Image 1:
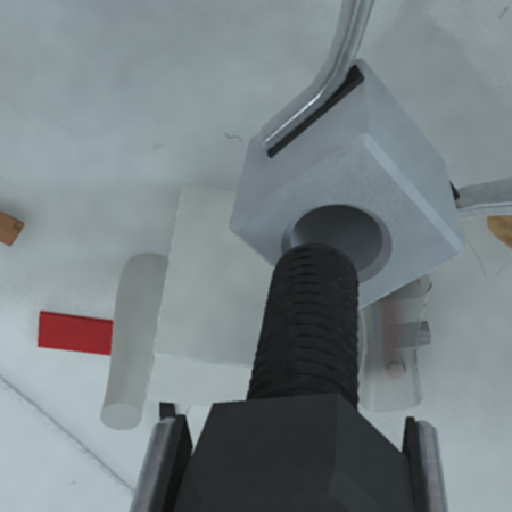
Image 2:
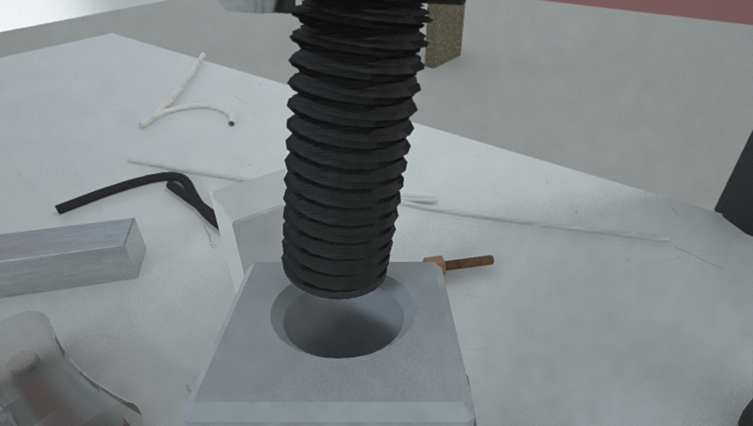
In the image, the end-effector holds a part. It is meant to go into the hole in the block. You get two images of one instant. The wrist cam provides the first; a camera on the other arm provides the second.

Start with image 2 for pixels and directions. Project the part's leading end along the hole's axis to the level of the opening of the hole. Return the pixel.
(336, 281)
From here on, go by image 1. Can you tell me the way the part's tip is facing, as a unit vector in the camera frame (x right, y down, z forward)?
[0.03, -0.51, 0.86]
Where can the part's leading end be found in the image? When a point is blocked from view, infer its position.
(315, 277)
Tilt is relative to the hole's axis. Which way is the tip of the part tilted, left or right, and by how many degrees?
Right, 2 degrees
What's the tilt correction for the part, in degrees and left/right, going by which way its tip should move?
2° left
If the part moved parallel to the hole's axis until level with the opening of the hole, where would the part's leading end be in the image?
(316, 267)
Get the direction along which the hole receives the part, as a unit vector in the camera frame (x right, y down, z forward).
[0.01, -0.63, 0.77]
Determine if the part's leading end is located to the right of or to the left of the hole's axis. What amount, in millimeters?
4.6 mm left
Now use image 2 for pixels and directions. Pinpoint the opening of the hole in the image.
(343, 306)
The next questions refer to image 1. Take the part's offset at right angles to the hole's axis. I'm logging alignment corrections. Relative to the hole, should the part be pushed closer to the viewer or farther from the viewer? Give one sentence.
It should be pushed closer to the viewer.
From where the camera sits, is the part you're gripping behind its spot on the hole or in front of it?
Behind
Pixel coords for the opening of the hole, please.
(336, 247)
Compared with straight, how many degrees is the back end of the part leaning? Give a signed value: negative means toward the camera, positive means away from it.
-8°
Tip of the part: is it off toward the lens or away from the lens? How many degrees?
Away from the lens, 8°
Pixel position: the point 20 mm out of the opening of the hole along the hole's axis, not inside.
(335, 311)
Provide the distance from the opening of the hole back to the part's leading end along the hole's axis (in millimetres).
3.3
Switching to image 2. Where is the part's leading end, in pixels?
(335, 266)
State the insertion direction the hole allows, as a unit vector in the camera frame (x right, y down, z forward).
[0.00, 0.90, 0.43]
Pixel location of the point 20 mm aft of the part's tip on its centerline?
(345, 169)
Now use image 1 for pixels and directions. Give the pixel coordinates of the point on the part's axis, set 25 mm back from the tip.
(307, 351)
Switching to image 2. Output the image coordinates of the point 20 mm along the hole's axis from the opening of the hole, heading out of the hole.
(339, 202)
